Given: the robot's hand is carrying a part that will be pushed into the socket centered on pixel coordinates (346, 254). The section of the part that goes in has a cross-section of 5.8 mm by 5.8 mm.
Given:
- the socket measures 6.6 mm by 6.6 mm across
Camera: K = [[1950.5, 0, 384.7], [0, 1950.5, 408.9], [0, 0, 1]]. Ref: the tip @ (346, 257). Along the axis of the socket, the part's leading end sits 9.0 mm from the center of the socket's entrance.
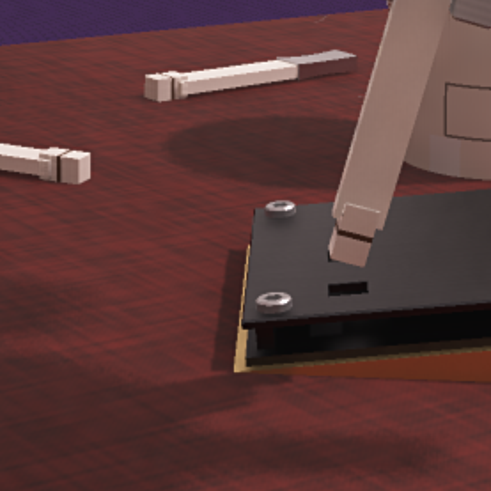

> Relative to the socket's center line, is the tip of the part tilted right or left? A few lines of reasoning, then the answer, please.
Tip at (346, 257)
30 mm back along its center line: (397, 85)
If it were straight, that would be at (330, 79)
The difference has a component of 66.3 px right
At about 6.24 px/mm, that's 66.3 / 6.24 = 10.6 mm
Its tail end leans asin(10.6 / 30) = 21° that way, so its tip points left
=> left

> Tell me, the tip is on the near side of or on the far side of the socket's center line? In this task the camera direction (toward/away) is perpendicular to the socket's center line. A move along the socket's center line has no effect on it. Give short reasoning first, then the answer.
Tip at (346, 257), socket at (346, 254)
Gap along the axis ≈ 9.0 mm
Pushed straight in, it lands at (350, 309)
Its miss has a component of 54.1 px to the near side
Scale that way ≈ 1.78 px/mm
Offset = 54.1 / 1.78 = 30.4 mm
=> near side

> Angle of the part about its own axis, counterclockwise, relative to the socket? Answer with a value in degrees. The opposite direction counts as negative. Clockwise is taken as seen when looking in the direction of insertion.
+3

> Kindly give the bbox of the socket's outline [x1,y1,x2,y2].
[328, 248, 365, 261]

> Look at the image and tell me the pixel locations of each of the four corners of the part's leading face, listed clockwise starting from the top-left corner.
(328, 248), (361, 256), (364, 267), (330, 259)

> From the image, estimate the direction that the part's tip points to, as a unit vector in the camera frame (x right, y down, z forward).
[-0.28, 0.90, 0.34]
